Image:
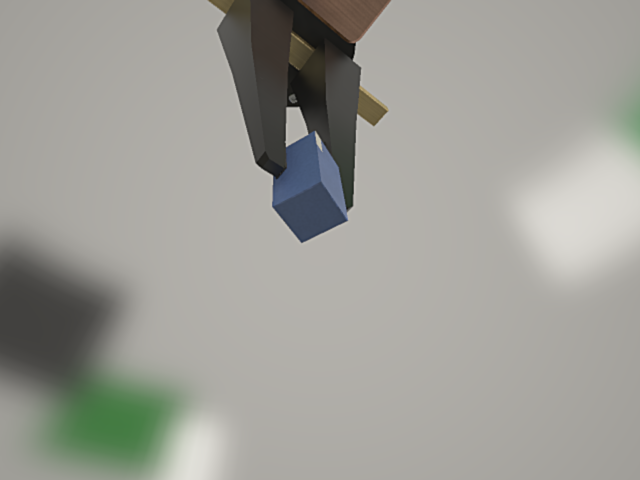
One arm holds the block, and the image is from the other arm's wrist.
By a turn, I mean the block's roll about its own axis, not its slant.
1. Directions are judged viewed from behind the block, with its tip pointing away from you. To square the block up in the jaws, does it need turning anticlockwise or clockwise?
clockwise
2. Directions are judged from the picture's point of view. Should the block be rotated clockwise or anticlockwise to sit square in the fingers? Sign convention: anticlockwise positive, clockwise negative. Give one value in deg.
22
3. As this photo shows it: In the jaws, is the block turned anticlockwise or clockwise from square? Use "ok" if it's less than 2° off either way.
clockwise
